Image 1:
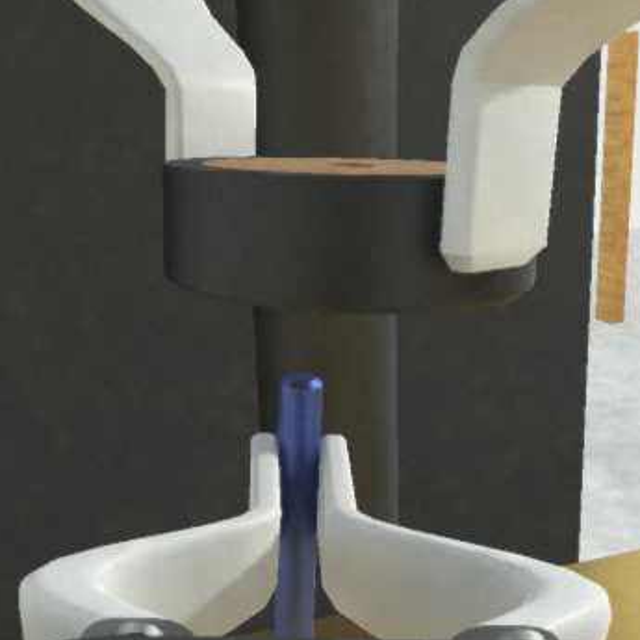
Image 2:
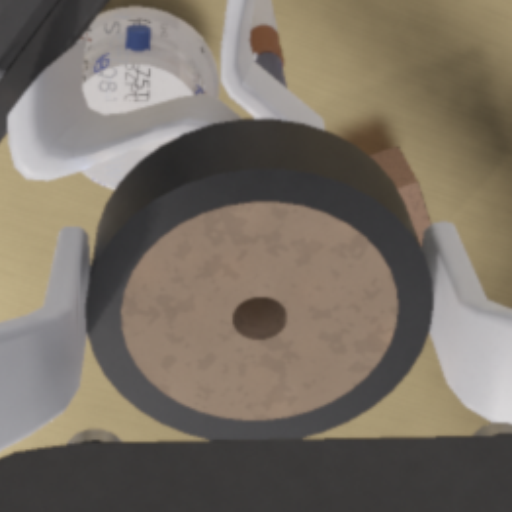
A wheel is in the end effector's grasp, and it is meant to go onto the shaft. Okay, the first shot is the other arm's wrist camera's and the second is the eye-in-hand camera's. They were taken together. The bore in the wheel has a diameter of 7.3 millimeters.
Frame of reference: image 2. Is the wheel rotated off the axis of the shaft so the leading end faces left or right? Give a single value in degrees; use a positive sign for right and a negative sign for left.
0
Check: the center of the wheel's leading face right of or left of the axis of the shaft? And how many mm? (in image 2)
6.9 mm left
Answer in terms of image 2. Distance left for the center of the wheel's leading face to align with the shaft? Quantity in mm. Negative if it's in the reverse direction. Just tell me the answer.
-6.9
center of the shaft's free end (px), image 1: [300, 377]
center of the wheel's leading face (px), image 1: [344, 276]
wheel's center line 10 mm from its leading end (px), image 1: [348, 197]
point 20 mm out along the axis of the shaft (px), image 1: [305, 230]
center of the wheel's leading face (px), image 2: [253, 256]
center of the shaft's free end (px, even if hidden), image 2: [291, 195]
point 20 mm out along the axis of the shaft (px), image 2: [304, 272]
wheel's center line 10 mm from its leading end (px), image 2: [257, 299]
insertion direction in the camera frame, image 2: [-0.03, -0.47, 0.88]
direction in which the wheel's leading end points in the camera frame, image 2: [-0.03, -0.47, 0.88]
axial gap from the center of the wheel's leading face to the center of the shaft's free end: 14.9 mm
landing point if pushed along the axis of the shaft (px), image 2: [247, 200]
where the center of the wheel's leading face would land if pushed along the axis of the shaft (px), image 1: [340, 388]
